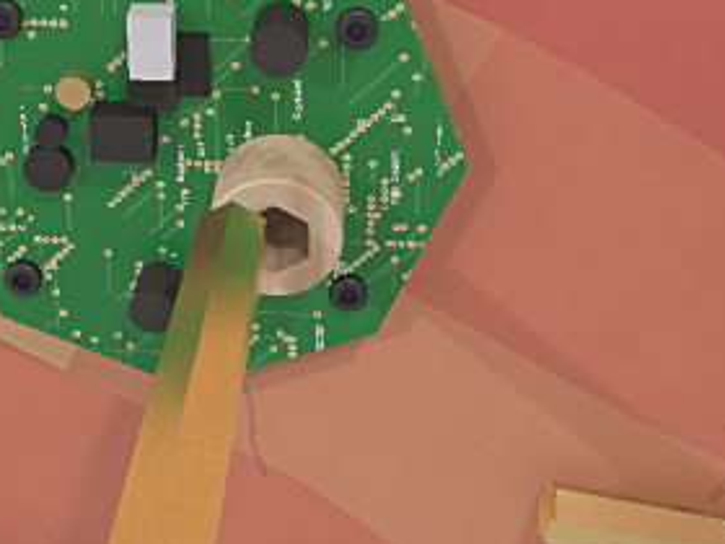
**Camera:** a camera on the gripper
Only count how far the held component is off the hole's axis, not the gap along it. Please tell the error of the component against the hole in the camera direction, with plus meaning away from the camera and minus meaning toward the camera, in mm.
-2.8 mm
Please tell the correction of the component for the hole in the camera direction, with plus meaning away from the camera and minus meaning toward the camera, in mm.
+2.8 mm
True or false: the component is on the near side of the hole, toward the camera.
True
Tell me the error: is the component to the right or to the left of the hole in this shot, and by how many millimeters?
To the left, 5.1 millimeters
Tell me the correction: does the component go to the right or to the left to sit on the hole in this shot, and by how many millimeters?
To the right, 5.1 millimeters
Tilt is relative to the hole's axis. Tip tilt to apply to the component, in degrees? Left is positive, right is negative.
+1.6°
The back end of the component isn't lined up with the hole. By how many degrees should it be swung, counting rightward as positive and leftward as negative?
+1.6°
